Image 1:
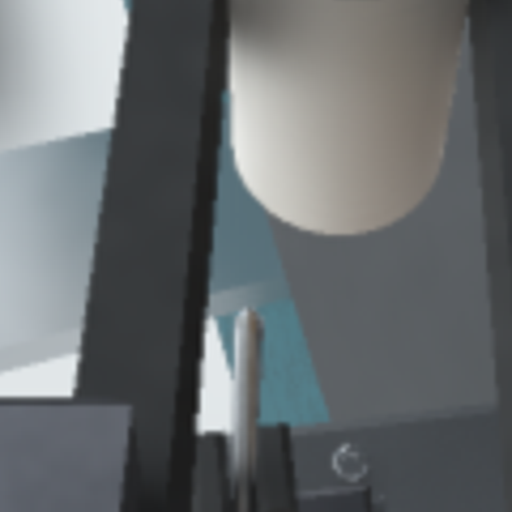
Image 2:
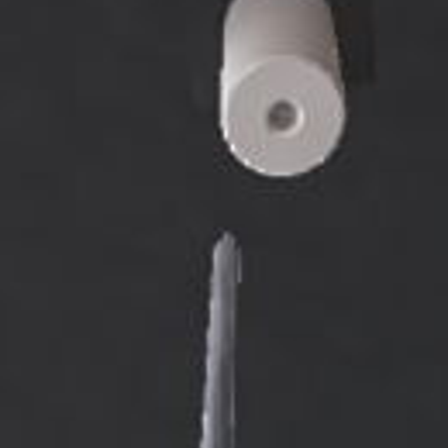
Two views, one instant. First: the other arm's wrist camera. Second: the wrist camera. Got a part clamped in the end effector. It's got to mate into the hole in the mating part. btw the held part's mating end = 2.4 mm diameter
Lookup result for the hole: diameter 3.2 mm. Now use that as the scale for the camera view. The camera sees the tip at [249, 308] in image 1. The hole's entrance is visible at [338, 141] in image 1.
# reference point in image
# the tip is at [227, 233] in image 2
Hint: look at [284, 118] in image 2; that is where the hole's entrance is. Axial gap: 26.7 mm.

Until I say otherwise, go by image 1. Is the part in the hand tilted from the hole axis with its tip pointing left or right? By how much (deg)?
right, 1 degree

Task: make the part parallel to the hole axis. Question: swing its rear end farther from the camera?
no
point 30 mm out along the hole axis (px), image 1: [326, 324]
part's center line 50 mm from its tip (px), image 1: [243, 482]
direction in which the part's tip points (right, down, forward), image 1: [0.04, -0.55, -0.83]
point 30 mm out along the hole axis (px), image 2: [292, 245]
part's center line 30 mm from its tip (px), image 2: [218, 423]
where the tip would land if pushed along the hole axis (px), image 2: [229, 122]
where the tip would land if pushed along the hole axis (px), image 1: [245, 142]
